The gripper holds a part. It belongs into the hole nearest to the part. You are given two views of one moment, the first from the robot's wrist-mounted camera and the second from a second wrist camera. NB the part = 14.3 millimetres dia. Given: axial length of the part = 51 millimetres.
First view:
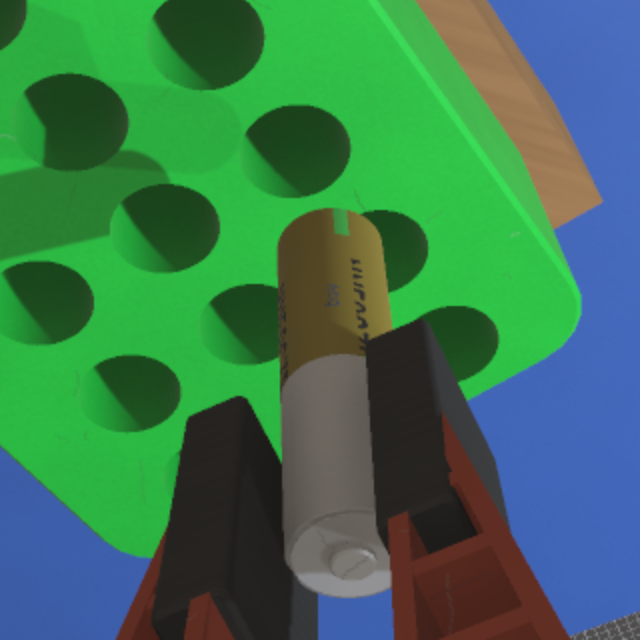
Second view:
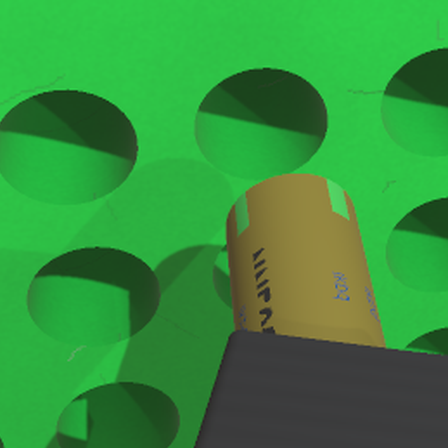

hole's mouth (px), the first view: (295, 152)
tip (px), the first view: (329, 247)
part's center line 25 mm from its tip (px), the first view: (339, 382)
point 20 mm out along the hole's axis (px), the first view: (309, 232)
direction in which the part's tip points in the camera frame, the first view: [-0.04, -0.51, 0.86]
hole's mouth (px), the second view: (262, 125)
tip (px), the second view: (290, 221)
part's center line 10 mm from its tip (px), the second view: (301, 284)
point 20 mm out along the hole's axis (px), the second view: (277, 218)
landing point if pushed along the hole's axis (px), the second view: (270, 110)
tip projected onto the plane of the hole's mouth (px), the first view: (311, 151)

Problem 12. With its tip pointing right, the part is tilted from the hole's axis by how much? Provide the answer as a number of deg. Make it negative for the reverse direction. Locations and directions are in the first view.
+4

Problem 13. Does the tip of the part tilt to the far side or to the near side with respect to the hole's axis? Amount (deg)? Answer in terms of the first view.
1° to the near side

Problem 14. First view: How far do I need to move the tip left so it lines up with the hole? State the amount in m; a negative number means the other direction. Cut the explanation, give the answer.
+0.0024

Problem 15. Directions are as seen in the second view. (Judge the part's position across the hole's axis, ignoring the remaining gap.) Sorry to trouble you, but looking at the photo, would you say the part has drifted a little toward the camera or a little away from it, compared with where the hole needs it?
toward

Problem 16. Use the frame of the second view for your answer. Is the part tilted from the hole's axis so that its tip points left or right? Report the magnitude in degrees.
1° right

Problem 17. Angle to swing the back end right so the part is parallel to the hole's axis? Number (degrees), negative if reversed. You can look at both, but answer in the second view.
+1

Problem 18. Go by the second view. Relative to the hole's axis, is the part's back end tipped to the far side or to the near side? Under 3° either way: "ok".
far side

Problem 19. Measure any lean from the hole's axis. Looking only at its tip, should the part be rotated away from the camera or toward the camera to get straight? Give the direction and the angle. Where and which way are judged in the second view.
Away from the camera, 4°
